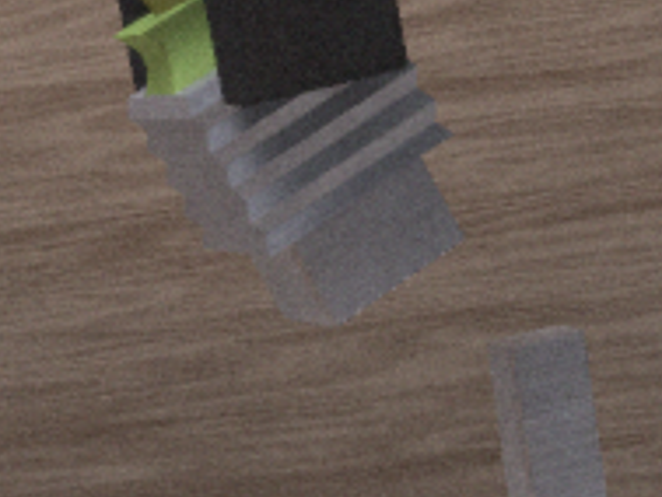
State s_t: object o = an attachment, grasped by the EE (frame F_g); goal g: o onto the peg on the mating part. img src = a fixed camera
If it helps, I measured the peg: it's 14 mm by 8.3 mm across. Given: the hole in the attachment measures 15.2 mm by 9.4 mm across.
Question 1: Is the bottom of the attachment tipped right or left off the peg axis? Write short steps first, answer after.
Bottom at (374, 279)
20 mm back along its center line: (312, 168)
If it were straight, that would be at (355, 152)
The difference has a component of 44.2 px left
At about 6.57 px/mm, that's 44.2 / 6.57 = 6.7 mm
Its rear end leans asin(6.7 / 20) = 20° that way, so its bottom points right
Answer: Right

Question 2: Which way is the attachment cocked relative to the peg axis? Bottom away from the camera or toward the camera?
Away

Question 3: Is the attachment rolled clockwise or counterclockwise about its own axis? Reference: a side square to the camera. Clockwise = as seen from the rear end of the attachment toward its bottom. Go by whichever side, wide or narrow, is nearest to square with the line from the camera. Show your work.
Across its bottom, its midline runs from (308, 324) to (438, 234)
Square to the camera, that would run from (300, 319) to (448, 238)
So it's rolled about 20° counterclockwise
Answer: Counterclockwise

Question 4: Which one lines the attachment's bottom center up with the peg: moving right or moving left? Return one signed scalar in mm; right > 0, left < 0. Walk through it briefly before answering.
Bottom at (374, 279), peg at (535, 336)
Gap along the axis ≈ 15.3 mm
Pushed straight on, it lands at (388, 374)
Its miss has a component of 151.1 px left
Scale that way ≈ 6.45 px/mm
Offset = 151.1 / 6.45 = 23.4 mm
Answer: 23.4

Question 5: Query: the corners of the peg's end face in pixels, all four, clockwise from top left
(483, 342), (560, 324), (587, 330), (509, 349)

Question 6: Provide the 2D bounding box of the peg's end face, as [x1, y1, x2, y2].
[483, 324, 587, 349]

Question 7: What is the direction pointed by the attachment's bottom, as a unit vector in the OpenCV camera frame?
[0.50, 0.85, 0.16]
